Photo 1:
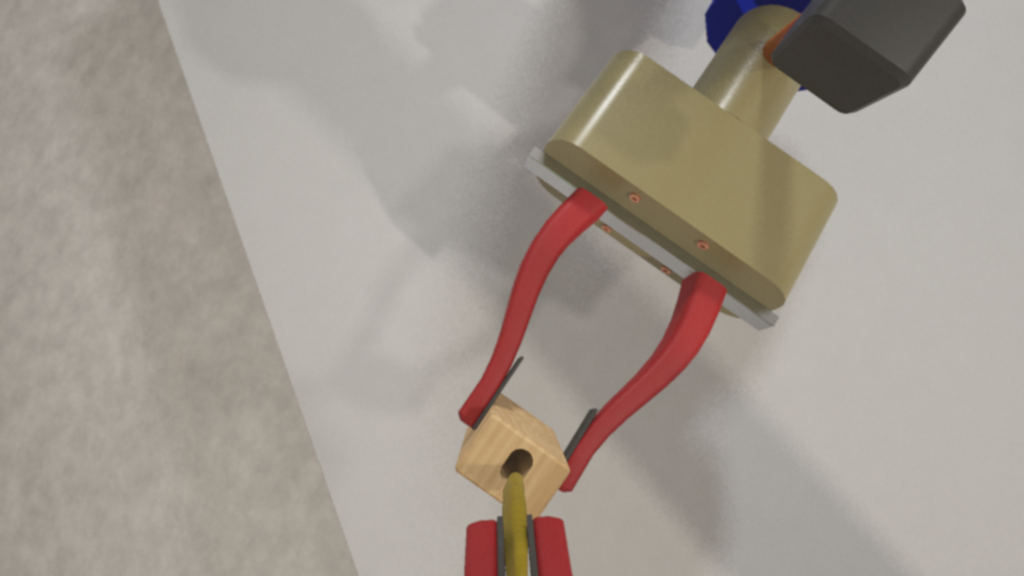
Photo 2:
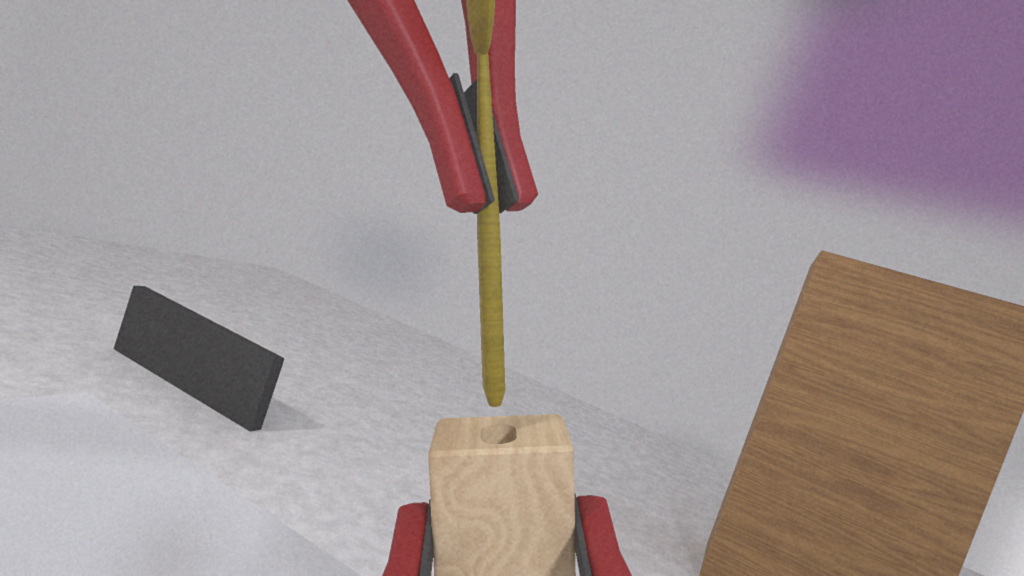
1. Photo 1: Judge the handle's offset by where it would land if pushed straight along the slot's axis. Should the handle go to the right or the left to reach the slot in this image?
The right
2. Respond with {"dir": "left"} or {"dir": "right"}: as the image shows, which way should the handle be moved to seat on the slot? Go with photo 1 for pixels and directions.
{"dir": "right"}
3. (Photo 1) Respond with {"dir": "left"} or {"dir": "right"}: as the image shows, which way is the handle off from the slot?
{"dir": "left"}
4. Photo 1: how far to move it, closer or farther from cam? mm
closer, 3.5 mm
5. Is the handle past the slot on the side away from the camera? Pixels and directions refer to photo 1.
Yes
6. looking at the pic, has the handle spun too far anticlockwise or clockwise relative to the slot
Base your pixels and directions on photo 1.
anticlockwise
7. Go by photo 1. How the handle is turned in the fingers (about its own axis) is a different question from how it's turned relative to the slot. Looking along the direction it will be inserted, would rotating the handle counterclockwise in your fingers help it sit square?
Yes
